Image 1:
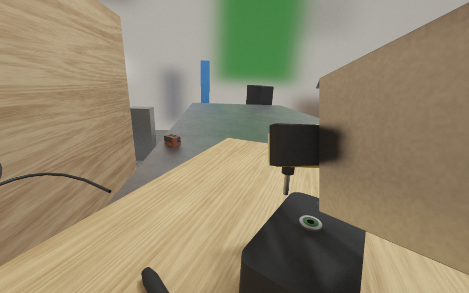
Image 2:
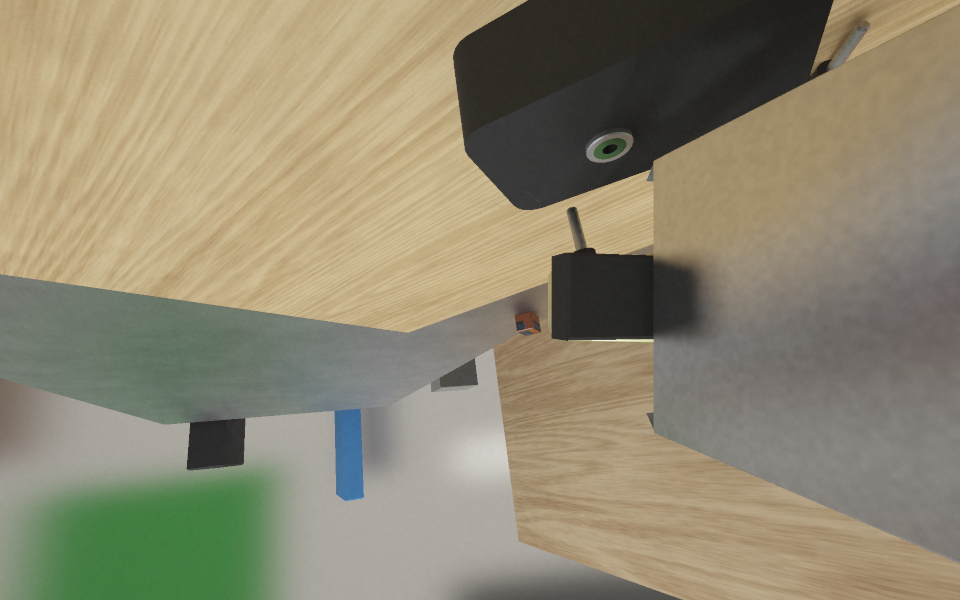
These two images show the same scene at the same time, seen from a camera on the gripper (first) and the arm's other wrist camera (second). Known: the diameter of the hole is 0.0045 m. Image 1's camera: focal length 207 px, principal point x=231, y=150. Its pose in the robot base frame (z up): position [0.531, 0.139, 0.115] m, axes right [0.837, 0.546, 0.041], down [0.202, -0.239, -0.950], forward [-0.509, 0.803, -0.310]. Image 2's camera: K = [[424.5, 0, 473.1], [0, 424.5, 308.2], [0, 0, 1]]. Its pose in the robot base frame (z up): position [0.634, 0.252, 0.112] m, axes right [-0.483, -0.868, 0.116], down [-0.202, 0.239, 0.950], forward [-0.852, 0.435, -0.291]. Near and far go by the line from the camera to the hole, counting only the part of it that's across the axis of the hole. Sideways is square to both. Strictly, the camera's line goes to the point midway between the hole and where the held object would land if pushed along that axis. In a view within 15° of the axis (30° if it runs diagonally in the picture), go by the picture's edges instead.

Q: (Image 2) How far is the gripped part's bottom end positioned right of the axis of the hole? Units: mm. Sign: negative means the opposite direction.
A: -15.9
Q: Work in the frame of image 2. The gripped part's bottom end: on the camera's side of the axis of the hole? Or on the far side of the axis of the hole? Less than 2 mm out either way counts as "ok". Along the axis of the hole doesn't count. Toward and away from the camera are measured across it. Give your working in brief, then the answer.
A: Image 2: tip at x=571, y=208, hole at x=609, y=149
Image 1: tip at x=285, y=194, hole at x=310, y=221
Let g be the gap along the axis, d the offset away from image 2's camera, and s the offset to the right in image 2
s ≈ -15.9 mm
In image 2 it looks 15.3 mm out along the axis: 0.84 g + 0.55 d + 0.04 s = 15.3
In image 1 it looks -20.5 mm across the axis (right is positive): -0.96 d - 0.26 s = -20.5
Solving: g = 2.2 mm, d = 25.7 mm
Answer: far side
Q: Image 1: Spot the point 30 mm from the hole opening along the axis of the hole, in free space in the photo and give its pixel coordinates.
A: x=318, y=178
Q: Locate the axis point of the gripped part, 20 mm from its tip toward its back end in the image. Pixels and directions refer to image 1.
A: x=288, y=170
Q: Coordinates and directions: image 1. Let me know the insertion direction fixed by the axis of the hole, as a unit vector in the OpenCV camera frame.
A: [-0.04, 0.95, 0.31]
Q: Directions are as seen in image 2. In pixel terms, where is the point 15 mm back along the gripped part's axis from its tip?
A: x=580, y=245
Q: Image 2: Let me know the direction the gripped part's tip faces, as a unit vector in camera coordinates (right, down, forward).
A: [-0.16, -0.94, 0.29]
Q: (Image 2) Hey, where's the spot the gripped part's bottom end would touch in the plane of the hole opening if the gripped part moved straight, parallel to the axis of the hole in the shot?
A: x=570, y=203
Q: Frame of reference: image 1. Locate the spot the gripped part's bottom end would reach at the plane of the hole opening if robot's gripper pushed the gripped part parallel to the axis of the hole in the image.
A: x=285, y=197
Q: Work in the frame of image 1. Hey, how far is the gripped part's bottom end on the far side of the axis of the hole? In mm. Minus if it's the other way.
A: 23.6
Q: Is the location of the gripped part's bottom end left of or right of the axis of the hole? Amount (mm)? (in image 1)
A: left, 18.8 mm
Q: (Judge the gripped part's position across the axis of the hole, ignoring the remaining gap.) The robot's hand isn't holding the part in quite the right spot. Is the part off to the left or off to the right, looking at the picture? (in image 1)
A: It's off to the left.
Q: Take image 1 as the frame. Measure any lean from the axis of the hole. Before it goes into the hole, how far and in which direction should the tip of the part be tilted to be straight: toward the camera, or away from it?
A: 2° toward the camera
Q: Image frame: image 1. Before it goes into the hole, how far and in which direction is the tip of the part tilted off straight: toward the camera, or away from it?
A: 2° away from the camera
